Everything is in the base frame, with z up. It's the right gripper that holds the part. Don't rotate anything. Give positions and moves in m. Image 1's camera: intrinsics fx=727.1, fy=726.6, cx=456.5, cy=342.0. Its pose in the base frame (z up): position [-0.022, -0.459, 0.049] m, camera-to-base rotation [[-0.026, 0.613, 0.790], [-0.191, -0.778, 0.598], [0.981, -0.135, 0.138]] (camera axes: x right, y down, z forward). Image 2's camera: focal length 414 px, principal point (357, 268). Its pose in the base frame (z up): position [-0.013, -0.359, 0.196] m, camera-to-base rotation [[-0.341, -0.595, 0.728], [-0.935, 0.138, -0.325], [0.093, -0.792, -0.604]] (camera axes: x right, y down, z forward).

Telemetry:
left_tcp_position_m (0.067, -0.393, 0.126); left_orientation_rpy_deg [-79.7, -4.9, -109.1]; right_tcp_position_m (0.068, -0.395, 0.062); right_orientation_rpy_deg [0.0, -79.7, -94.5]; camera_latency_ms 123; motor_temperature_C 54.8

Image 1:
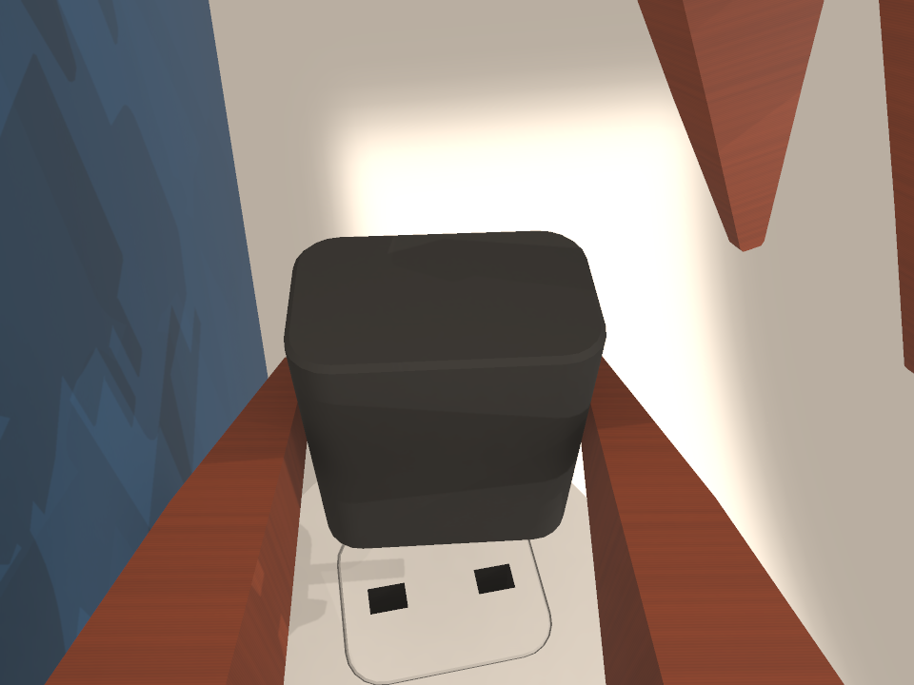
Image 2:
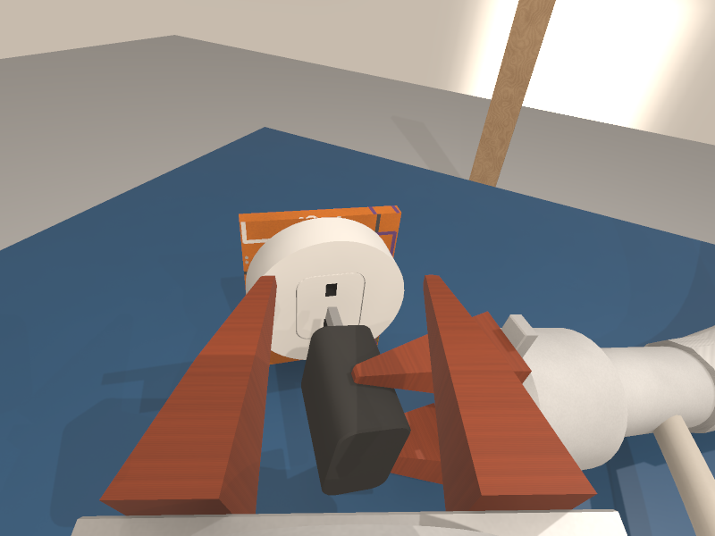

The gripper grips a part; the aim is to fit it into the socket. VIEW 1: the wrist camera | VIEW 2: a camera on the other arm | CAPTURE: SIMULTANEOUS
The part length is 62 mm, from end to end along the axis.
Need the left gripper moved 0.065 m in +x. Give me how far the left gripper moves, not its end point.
(0.065, 0.000, 0.000)

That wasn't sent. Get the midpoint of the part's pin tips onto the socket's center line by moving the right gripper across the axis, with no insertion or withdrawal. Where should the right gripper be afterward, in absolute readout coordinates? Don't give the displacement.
(0.068, -0.400, 0.060)

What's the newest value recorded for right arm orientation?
[0.0, -79.7, -94.5]
